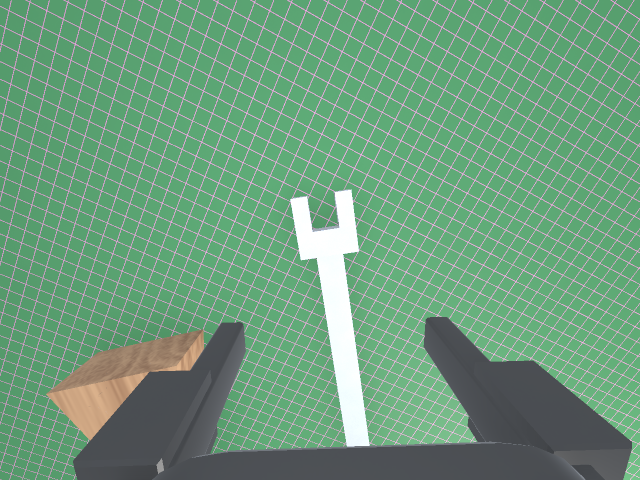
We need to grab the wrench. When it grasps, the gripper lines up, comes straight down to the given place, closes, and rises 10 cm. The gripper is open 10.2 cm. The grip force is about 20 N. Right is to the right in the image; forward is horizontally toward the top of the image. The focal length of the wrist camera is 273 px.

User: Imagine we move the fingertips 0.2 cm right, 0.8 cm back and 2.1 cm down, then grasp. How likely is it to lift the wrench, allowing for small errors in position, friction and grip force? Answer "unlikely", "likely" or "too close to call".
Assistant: too close to call

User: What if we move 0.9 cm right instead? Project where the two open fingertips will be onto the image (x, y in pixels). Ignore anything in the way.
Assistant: (261, 336) and (438, 331)
